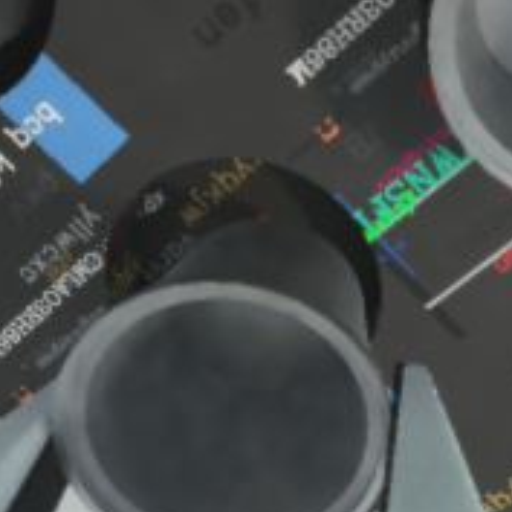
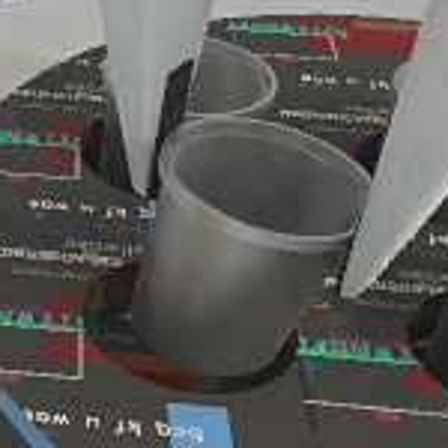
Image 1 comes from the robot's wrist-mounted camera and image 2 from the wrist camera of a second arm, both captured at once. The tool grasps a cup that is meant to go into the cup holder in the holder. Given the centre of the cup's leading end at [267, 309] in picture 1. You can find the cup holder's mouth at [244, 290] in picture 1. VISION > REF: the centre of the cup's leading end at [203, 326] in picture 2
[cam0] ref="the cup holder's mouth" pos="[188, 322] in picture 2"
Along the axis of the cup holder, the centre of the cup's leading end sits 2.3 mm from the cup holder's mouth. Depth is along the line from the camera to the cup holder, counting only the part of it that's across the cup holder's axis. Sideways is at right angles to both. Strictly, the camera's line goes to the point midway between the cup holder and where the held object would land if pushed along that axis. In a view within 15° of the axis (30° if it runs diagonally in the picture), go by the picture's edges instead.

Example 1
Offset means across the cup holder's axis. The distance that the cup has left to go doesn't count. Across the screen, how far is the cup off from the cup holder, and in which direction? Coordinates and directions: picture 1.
4.0 mm to the right
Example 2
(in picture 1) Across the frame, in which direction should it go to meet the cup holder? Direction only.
left
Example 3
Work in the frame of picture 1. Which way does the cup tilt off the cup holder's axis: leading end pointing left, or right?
left
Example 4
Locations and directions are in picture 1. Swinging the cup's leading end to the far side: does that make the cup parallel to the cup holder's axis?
no
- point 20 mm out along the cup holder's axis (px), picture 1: [203, 371]
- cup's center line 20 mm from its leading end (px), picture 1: [241, 386]
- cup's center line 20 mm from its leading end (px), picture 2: [246, 229]
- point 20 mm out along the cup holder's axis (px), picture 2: [218, 226]
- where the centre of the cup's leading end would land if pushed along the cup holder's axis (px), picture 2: [199, 336]
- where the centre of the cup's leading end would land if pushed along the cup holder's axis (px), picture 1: [271, 301]
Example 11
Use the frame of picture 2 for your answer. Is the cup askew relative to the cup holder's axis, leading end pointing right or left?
left
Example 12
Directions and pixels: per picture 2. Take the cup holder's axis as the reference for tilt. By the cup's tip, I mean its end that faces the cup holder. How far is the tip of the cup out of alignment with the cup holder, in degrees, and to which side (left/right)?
5.1 degrees, left
